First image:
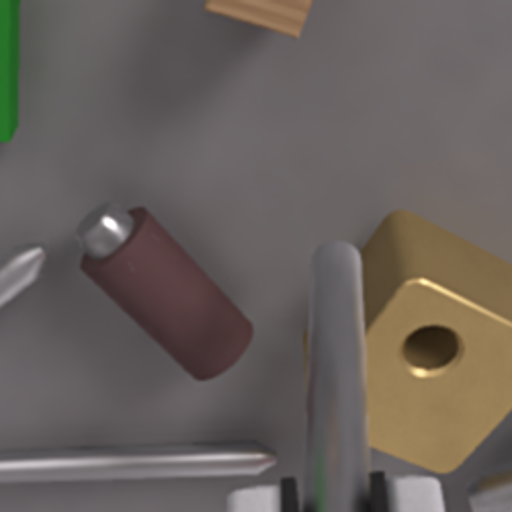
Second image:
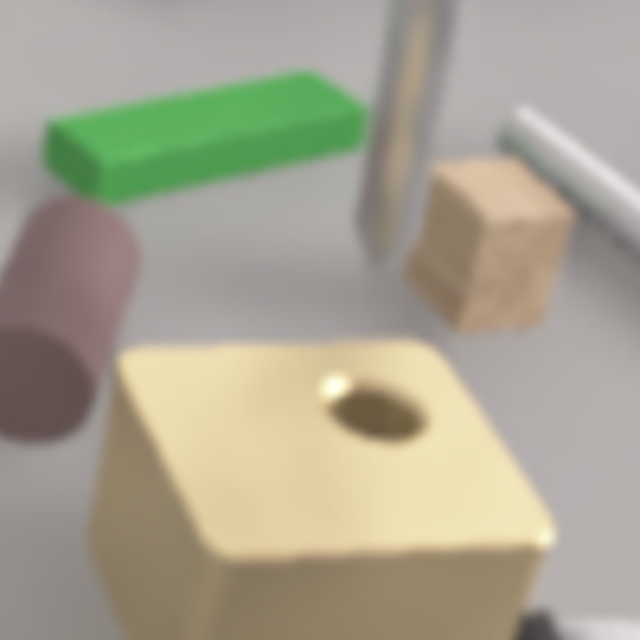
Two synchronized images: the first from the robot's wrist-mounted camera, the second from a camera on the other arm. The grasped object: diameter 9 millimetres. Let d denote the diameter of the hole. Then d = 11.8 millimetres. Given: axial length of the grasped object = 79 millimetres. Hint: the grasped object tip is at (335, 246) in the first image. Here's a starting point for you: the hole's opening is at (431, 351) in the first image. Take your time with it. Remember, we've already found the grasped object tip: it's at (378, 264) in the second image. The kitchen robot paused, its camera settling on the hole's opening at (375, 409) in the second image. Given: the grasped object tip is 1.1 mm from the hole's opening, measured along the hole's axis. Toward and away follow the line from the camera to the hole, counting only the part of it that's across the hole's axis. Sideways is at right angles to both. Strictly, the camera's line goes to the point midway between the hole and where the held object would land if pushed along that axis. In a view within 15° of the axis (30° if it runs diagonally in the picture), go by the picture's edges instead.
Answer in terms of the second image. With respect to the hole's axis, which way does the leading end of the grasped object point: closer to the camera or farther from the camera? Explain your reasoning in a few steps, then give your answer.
If it were straight, the grasped object would be seen about 61° from end-on
It's seen about 65° from end-on
Its back end leans 65 - 61 = 4° farther from the camera, so its leading end points closer to the camera
Answer: Closer
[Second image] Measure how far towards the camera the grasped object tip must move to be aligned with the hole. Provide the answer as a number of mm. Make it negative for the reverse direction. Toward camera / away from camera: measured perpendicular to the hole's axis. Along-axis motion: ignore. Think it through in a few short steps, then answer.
The second image: leading end at (378, 264), hole at (375, 409)
The first image: leading end at (335, 246), hole at (431, 351)
Let g be the gap along the axis, d the offset away from the second image's camera, and s the offset to the right in the second image
s ≈ -3.9 mm
In the second image it looks 18.5 mm out along the axis: 0.84 g + 0.54 d = 18.5
In the first image it looks -22.7 mm out along the axis: 0.64 g - 0.74 d - 0.22 s = -22.7
Solving: g = 1.0 mm, d = 32.7 mm
Answer: 32.7
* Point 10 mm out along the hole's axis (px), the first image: (438, 383)
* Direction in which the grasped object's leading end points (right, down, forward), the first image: [0.05, -0.72, 0.69]
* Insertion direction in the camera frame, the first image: [-0.01, -0.74, 0.67]
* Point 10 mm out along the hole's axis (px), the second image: (393, 339)
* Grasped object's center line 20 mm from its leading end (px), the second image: (404, 126)
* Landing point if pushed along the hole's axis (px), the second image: (377, 272)
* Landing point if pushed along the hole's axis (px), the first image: (335, 243)
